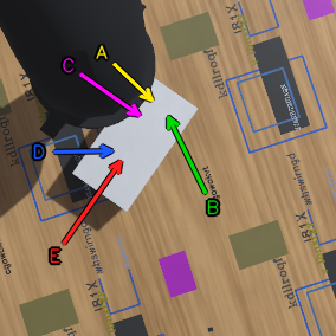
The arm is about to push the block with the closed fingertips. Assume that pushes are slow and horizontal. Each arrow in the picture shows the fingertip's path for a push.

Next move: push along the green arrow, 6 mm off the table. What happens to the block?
It slides, and turns counterclockwise by about 30° (seen from above).
